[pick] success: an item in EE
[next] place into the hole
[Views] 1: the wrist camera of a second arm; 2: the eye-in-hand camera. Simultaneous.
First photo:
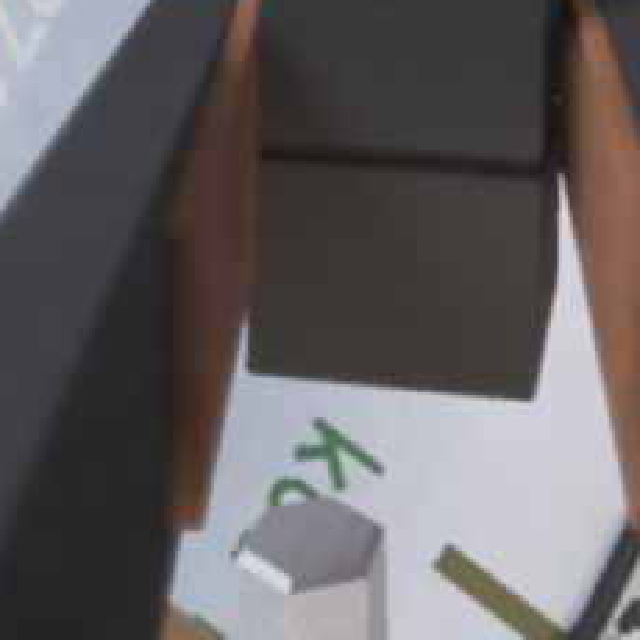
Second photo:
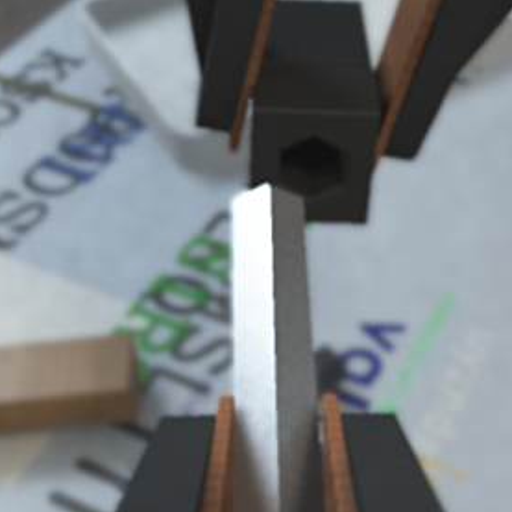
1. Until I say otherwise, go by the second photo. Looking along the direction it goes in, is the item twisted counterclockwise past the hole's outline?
Yes.
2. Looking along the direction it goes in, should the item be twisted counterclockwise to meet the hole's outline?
No.
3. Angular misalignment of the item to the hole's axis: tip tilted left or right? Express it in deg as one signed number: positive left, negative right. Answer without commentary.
1
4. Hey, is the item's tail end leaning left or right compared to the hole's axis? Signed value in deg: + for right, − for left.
1
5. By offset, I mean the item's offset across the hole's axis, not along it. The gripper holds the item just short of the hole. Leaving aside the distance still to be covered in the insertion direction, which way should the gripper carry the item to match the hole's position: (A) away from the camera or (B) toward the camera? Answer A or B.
A
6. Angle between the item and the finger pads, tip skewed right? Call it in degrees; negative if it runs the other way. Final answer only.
-1
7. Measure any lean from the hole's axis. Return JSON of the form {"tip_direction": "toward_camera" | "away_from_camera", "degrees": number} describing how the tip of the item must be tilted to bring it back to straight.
{"tip_direction": "away_from_camera", "degrees": 6}
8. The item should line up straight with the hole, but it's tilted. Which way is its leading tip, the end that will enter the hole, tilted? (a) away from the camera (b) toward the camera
b
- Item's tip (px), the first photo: (311, 535)
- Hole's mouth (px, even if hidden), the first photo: (414, 328)
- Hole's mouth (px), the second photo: (311, 170)
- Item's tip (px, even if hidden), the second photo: (269, 210)
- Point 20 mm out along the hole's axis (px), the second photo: (317, 270)
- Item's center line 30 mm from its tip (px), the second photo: (276, 423)
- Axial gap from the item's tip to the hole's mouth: 11.7 mm
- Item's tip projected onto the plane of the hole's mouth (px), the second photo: (269, 156)
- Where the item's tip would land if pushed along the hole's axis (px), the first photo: (317, 333)
